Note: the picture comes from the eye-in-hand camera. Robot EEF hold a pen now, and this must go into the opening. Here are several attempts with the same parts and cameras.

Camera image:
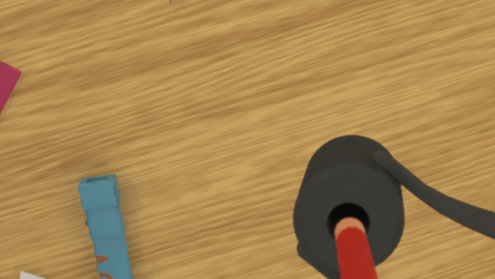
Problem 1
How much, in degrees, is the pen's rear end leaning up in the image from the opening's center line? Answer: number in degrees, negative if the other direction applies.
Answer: 4

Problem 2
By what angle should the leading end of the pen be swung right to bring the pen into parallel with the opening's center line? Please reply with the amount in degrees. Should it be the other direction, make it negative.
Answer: 4

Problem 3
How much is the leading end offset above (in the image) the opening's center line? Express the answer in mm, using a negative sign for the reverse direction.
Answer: 2

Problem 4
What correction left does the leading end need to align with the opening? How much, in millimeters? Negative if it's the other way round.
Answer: 1

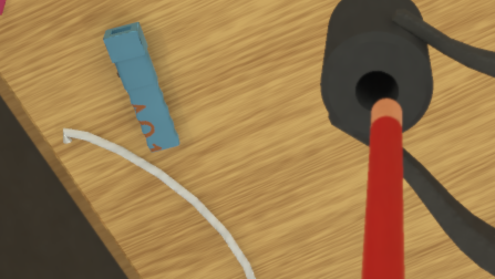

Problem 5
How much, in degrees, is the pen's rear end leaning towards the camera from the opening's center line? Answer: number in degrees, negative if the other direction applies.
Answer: 1

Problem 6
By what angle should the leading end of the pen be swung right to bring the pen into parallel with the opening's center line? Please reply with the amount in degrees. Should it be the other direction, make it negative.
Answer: -1

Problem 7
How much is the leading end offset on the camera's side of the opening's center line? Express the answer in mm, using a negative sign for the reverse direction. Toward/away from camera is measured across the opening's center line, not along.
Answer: 3

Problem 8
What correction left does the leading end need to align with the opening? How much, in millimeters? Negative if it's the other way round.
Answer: 3

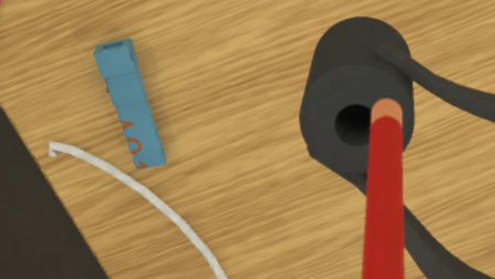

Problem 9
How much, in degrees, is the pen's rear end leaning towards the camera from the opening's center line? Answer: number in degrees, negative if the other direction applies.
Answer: 0

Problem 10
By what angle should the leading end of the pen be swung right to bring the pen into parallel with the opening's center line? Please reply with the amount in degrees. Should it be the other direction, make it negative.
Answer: 0

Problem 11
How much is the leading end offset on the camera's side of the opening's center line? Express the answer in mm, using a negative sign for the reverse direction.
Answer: 10

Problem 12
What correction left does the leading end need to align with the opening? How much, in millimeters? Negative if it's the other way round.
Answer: 8

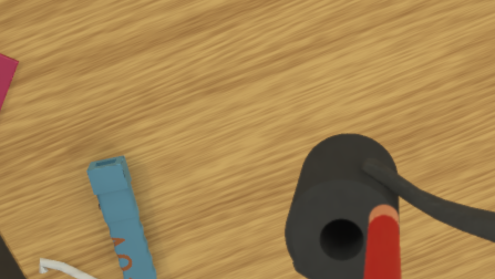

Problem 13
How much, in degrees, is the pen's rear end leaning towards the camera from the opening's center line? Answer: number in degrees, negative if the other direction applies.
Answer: 7

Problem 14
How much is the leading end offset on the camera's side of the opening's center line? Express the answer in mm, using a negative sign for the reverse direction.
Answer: 10

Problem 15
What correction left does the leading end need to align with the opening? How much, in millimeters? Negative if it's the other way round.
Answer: 11

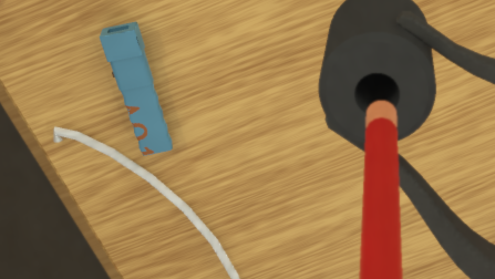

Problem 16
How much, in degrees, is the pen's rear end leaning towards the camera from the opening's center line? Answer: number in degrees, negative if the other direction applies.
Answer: 0

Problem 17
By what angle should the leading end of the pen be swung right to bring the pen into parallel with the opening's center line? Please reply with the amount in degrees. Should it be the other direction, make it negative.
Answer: 0

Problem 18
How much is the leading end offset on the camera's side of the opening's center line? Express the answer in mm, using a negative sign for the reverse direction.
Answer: -1

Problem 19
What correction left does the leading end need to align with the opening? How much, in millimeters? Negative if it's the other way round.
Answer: 1

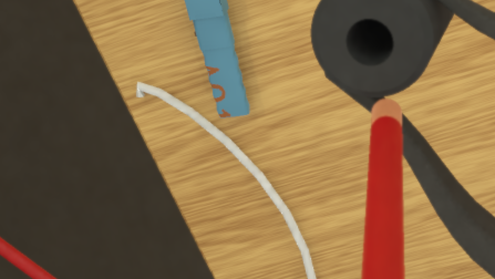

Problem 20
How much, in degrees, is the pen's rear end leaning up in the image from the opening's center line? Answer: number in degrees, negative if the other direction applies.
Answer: -1

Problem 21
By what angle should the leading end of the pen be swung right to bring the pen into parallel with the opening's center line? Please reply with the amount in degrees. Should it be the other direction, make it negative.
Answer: 10

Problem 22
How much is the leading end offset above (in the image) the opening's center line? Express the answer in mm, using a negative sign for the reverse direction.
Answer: -18

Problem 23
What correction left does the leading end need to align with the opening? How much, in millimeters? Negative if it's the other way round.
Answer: 5

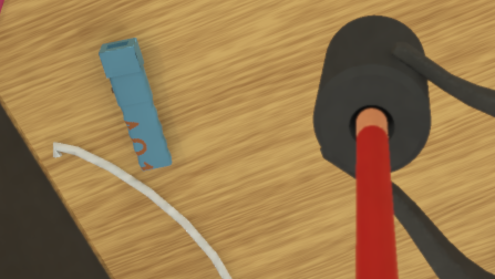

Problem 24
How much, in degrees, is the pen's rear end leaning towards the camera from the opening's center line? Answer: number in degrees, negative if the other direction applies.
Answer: 1

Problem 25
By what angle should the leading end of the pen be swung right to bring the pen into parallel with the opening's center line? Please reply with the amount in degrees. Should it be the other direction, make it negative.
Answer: 2

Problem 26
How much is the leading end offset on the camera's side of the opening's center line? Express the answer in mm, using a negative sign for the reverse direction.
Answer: 5
